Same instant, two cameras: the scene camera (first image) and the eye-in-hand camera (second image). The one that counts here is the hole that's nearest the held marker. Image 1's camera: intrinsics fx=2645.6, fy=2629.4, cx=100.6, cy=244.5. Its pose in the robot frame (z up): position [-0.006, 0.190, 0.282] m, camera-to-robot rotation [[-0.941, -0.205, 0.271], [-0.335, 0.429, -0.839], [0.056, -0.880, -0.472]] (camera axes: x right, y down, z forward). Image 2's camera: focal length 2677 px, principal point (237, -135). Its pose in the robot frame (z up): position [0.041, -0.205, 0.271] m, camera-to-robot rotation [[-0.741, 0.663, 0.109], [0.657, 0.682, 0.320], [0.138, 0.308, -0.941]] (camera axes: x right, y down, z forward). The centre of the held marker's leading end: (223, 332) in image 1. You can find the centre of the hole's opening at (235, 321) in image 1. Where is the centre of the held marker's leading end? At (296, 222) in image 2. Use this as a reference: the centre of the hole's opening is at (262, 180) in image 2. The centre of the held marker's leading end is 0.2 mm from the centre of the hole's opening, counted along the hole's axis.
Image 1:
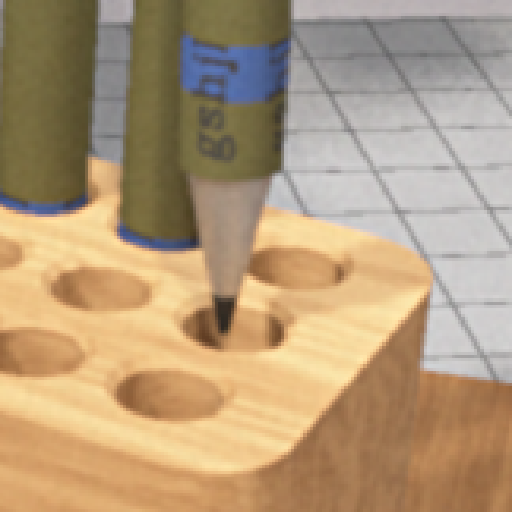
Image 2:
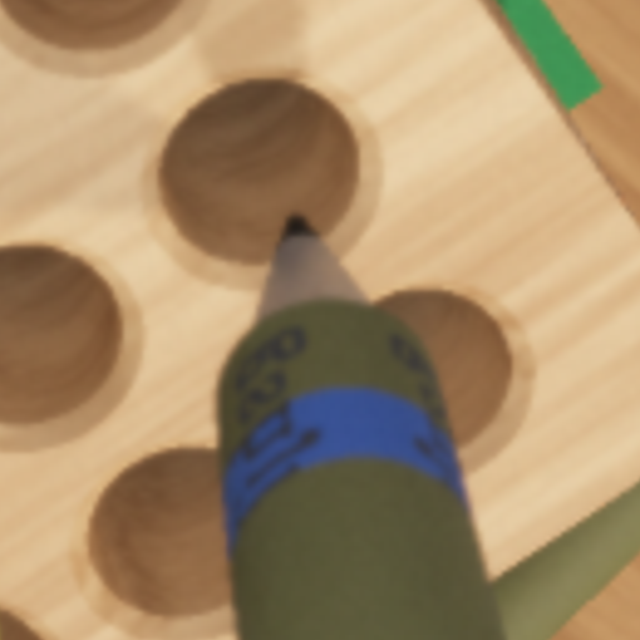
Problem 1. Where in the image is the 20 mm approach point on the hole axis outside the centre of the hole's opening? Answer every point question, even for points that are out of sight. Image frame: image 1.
(246, 196)
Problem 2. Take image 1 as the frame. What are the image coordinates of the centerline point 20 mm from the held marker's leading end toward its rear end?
(229, 202)
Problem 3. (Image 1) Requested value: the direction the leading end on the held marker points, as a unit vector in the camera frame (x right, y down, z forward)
[-0.02, 0.91, 0.40]
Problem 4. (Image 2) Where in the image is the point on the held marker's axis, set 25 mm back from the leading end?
(325, 392)
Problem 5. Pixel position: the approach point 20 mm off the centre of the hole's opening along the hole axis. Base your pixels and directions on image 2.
(307, 309)
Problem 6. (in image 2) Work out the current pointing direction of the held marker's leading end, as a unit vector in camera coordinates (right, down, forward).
[-0.05, -0.31, 0.95]
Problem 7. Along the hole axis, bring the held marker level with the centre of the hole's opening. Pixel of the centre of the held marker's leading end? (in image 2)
(295, 221)
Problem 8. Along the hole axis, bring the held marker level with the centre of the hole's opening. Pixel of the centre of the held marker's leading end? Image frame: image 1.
(223, 334)
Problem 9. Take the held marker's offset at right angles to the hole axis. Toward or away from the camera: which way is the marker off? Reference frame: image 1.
Toward the camera
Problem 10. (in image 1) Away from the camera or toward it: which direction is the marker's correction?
Away from the camera.
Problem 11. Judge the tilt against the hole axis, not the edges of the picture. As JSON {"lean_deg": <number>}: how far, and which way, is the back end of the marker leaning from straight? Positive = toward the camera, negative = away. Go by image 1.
{"lean_deg": -4}
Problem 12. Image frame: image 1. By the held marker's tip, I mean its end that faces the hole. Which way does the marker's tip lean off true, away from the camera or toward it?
Toward
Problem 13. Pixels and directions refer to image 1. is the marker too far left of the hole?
yes
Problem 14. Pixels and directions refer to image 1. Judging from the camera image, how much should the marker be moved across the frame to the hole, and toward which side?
1.5 mm toward the right
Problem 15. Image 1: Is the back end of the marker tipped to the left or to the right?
left
